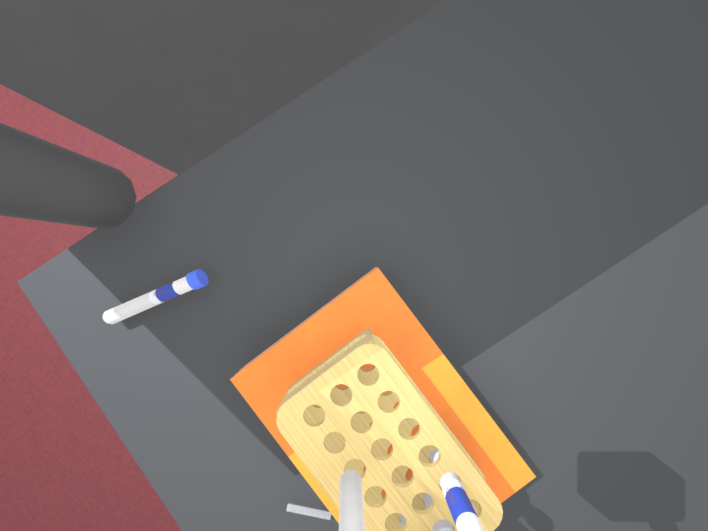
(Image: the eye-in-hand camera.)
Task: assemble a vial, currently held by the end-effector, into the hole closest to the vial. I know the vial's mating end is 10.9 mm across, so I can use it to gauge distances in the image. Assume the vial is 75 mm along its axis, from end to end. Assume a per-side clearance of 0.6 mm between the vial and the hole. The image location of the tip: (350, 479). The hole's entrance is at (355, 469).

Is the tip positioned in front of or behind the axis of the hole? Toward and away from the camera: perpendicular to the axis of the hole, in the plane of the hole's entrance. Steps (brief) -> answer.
Tip at (350, 479), hole at (355, 469)
Gap along the axis ≈ 9.3 mm
Pushed straight in, it lands at (350, 464)
Its miss has a component of 4.9 px toward the viewer
Scale that way ≈ 1.84 px/mm
Offset = 4.9 / 1.84 = 2.7 mm
=> in front
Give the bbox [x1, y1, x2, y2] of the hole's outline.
[343, 458, 366, 480]
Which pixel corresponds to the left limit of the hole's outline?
(343, 469)
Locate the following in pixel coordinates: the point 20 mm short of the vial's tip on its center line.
(351, 519)
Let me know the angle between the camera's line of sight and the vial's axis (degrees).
42°
